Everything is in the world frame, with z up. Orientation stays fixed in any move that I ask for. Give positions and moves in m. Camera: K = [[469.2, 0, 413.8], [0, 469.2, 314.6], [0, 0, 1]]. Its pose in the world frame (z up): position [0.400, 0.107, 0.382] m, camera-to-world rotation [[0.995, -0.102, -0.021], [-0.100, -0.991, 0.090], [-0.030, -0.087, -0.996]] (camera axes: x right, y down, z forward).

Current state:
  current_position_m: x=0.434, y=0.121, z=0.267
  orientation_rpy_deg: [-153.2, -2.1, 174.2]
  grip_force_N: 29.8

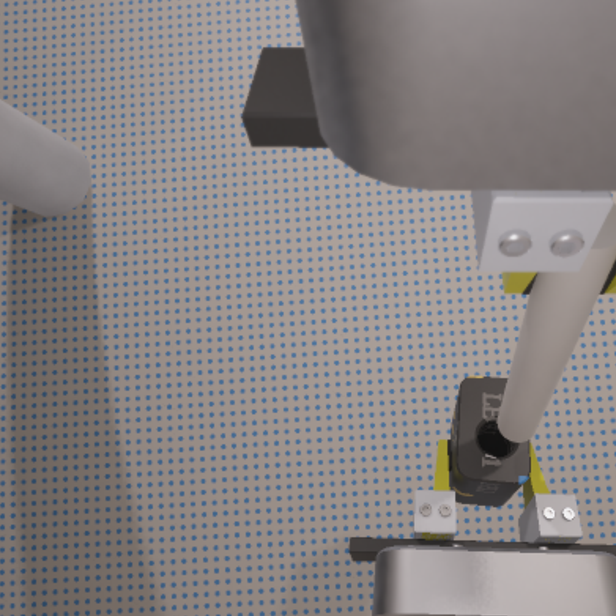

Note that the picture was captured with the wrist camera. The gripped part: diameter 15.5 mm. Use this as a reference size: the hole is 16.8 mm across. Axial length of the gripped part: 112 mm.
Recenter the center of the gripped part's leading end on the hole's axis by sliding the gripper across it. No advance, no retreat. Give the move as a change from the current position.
x=-0.004, y=0.002, z=-0.001
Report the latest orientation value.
[-153.2, -2.1, 174.2]
